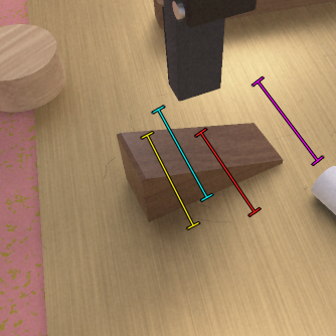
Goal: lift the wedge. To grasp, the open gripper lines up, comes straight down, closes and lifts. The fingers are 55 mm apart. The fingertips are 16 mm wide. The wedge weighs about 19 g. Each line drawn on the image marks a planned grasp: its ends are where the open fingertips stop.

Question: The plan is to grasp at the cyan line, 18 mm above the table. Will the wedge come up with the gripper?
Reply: Yes
